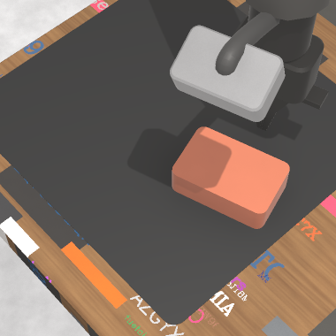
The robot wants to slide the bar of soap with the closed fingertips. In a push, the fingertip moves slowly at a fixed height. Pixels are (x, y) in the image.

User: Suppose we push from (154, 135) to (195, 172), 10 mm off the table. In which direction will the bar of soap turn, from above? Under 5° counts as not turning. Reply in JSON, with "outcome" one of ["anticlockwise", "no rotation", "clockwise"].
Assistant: {"outcome": "anticlockwise"}
